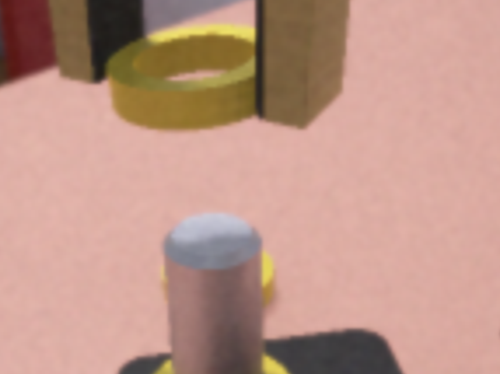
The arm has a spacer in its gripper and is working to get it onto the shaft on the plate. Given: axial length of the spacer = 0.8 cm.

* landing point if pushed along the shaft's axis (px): (206, 232)
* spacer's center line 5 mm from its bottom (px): (196, 69)
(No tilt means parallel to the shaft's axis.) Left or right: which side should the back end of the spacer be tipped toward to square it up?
Right
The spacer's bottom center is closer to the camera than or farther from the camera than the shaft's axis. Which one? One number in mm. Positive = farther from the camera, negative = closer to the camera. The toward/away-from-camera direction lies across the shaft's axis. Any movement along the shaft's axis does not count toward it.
+1
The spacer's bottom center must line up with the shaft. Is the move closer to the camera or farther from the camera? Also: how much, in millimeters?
1 mm closer
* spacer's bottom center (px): (199, 94)
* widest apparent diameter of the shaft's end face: 79 px
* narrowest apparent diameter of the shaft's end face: 42 px
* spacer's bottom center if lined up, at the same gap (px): (204, 95)
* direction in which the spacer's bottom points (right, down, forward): [0.12, 0.88, 0.47]
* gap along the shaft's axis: 30 mm
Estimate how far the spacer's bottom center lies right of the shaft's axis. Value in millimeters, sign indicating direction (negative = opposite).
-1
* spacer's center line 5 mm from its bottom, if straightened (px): (198, 69)
